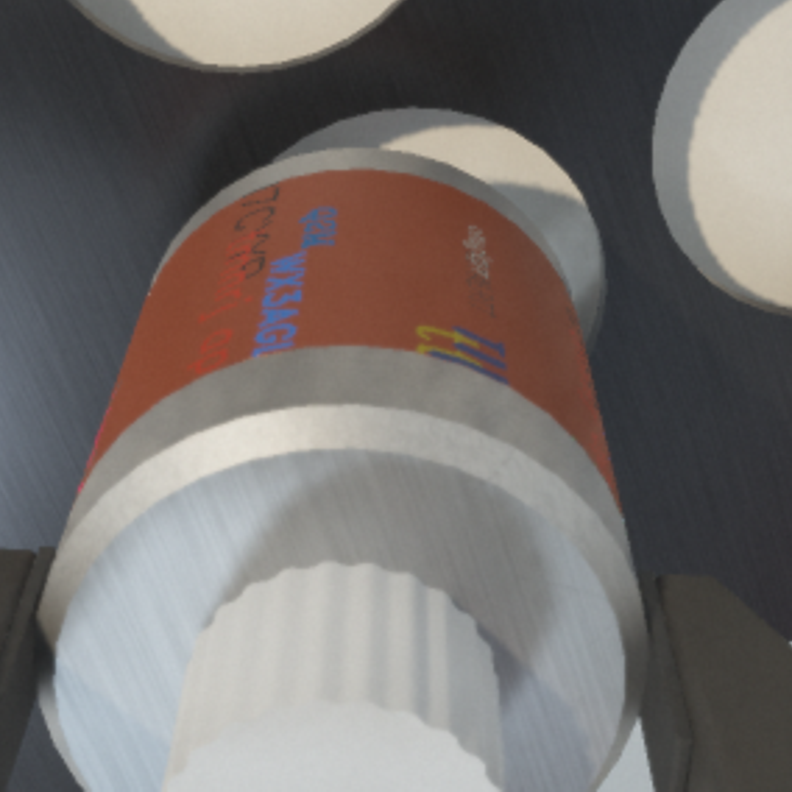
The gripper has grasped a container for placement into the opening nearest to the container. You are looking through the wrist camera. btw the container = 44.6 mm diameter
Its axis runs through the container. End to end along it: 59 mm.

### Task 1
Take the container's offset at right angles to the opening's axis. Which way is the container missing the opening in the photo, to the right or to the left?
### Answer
It's missing it to the left.
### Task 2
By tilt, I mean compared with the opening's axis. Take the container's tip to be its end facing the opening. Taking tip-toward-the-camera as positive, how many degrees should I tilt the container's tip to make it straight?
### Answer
-2 degrees
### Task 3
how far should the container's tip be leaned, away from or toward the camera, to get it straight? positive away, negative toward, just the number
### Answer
+2°
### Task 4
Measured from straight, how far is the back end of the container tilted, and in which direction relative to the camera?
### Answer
2°, away from the camera
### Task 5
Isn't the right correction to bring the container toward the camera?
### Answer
No
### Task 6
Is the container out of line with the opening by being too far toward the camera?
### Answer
Yes
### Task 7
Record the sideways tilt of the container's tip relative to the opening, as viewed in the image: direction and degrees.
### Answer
Right, 6°
